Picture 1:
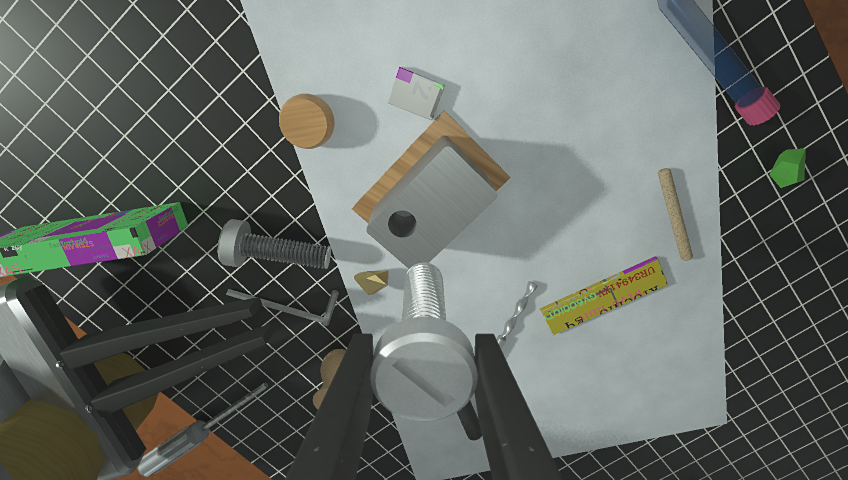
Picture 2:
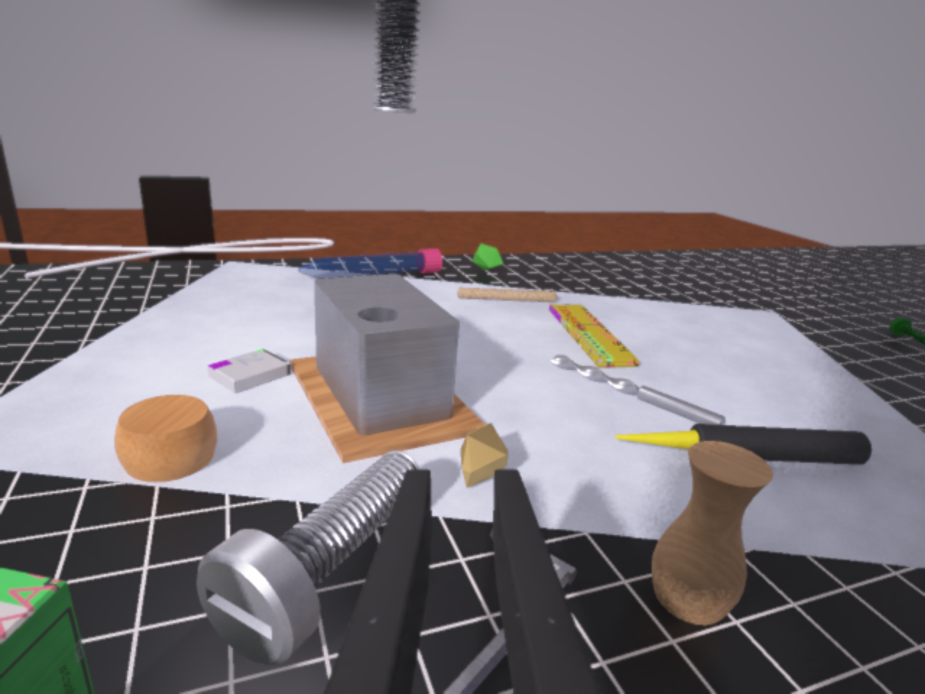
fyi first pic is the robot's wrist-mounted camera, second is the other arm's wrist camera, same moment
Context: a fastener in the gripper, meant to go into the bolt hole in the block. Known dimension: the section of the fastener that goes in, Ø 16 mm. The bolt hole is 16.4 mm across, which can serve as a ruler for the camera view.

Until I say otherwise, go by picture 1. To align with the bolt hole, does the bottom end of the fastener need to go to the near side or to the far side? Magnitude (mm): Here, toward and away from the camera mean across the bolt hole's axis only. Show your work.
Picture 1: tip at (423, 278), bolt hole at (402, 224)
Picture 2: tip at (394, 111), bolt hole at (378, 314)
Let g be the gap along the axis, d the offset away from picture 1's camera, and s the offset to the right in picture 1
s ≈ 12.2 mm
In picture 1 it looks 21.4 mm out along the axis: 0.33 g + 0.94 d - 0.07 s = 21.4
In picture 2 it looks 73.2 mm out along the axis: 0.94 g - 0.18 d + 0.3 s = 73.2
Solving: g = 73.6 mm, d = -2.2 mm
So: Far side, 2.2 mm
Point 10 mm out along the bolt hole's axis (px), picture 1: (401, 230)
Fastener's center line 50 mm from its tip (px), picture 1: (423, 348)
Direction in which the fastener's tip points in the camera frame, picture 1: [0.00, -0.36, 0.93]
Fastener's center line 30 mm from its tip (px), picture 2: (397, 17)
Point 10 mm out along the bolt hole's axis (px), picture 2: (379, 290)
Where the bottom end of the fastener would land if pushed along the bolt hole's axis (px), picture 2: (389, 304)
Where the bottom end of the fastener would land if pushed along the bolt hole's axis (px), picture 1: (424, 222)
